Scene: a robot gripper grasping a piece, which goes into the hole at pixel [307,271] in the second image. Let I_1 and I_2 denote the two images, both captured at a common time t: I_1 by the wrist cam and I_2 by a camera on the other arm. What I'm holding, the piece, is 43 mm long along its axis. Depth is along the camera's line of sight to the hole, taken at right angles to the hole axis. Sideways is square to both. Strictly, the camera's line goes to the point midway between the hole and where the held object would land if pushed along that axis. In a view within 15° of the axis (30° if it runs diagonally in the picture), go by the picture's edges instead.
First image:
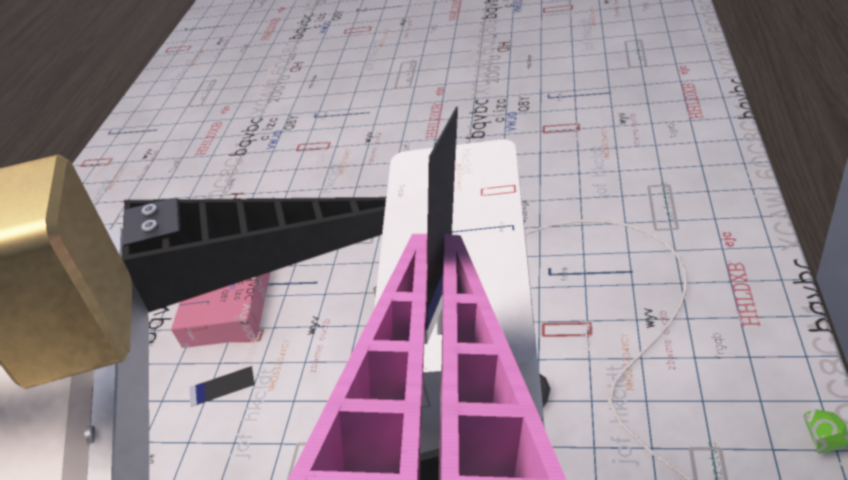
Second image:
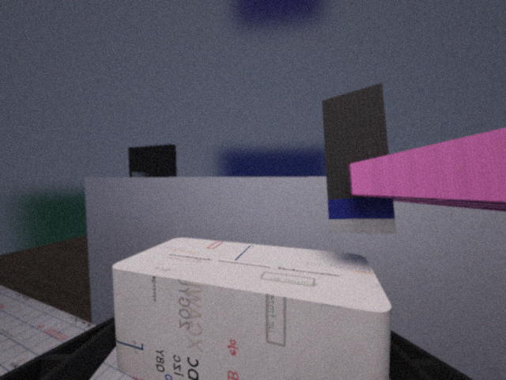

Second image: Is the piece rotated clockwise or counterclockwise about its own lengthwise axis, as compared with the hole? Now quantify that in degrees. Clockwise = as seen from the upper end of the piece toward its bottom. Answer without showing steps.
clockwise, 15°

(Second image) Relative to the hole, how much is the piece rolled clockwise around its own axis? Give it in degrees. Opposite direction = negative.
15

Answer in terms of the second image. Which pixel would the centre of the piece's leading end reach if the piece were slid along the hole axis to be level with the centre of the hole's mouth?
(359, 275)

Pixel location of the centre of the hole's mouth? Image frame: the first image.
(441, 304)

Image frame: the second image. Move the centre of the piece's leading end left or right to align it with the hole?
left

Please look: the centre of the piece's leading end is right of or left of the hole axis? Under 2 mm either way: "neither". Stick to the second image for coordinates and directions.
right

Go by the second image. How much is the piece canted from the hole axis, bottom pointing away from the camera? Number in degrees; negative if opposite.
-10

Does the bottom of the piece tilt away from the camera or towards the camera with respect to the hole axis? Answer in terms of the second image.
towards

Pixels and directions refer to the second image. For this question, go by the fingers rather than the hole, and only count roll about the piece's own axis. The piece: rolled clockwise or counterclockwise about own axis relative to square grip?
clockwise

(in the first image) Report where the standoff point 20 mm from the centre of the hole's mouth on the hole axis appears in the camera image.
(427, 239)

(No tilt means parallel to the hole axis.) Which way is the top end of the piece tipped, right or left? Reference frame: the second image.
It's tipped left.

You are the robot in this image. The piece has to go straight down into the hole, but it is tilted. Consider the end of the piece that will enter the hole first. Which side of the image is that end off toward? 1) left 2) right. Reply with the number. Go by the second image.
2

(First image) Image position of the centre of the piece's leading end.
(437, 314)

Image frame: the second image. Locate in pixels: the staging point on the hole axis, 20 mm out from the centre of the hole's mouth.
(308, 205)

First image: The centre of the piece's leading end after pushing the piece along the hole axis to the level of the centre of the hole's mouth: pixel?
(446, 353)

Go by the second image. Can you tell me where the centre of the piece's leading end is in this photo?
(360, 233)

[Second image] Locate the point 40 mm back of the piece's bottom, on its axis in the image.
(350, 101)

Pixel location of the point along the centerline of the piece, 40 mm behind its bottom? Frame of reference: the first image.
(443, 145)

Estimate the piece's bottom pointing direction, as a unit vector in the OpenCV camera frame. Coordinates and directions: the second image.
[0.01, 0.99, -0.13]

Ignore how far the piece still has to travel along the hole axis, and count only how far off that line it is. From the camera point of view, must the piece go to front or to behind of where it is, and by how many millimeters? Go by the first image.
To behind, 14.5 mm

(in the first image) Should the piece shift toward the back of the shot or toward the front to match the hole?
Toward the back
